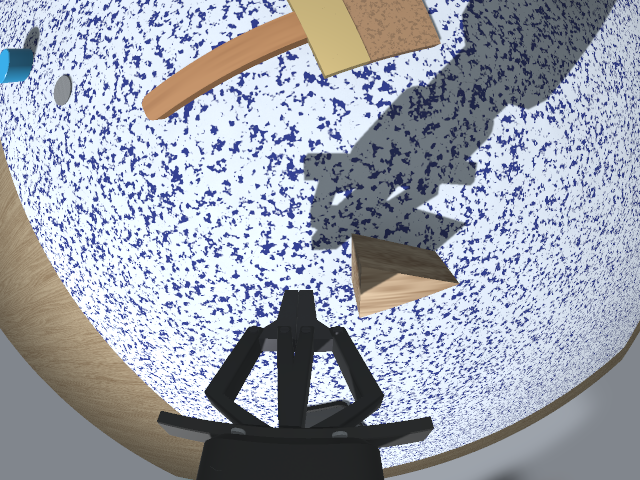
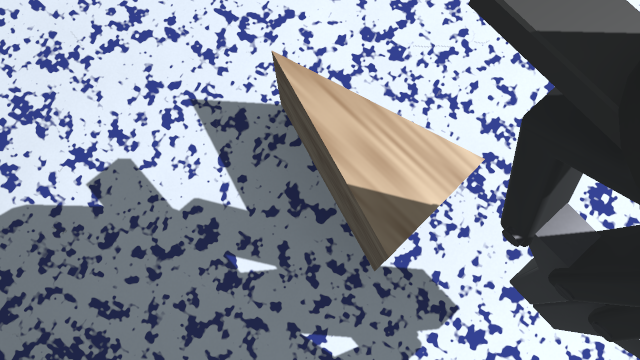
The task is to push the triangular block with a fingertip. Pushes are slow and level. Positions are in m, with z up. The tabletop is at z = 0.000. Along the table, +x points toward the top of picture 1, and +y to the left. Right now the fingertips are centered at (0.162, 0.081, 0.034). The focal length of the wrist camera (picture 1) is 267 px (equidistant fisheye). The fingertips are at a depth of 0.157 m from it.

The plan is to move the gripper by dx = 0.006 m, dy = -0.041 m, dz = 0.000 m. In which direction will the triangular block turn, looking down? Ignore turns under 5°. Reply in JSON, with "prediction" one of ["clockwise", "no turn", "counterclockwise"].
{"prediction": "no turn"}

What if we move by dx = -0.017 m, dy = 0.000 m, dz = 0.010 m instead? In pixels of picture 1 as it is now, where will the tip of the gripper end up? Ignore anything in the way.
(299, 327)

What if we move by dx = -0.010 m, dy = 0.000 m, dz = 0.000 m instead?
(299, 308)
